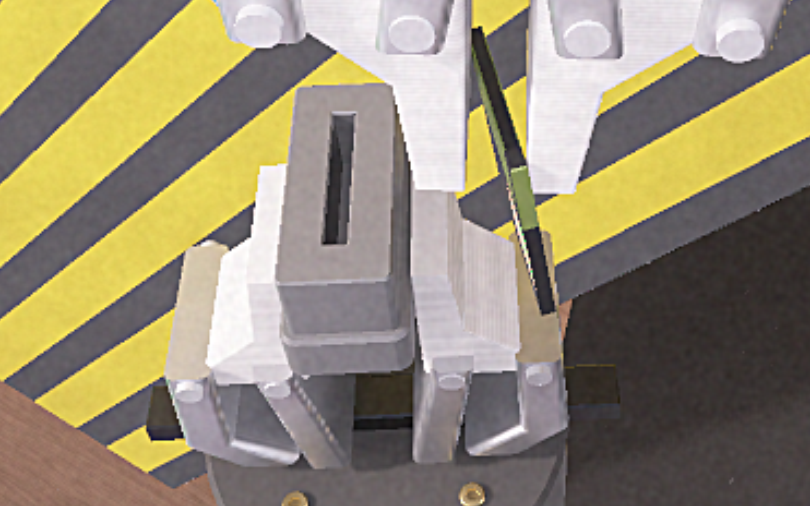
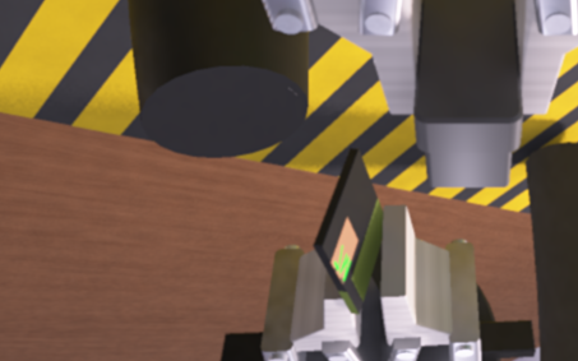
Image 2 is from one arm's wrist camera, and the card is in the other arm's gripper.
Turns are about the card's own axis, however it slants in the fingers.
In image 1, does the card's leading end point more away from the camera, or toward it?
away

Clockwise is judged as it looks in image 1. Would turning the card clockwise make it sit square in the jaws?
yes

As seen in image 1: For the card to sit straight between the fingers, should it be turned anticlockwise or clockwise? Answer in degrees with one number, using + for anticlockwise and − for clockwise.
-15
